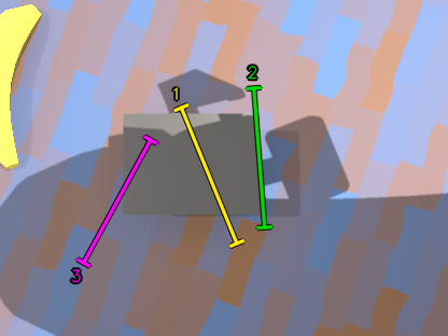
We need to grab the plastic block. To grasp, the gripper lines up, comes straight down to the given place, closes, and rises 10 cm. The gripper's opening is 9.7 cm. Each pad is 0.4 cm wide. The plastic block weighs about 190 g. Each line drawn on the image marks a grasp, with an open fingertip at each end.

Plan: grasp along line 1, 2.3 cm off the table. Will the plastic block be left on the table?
No
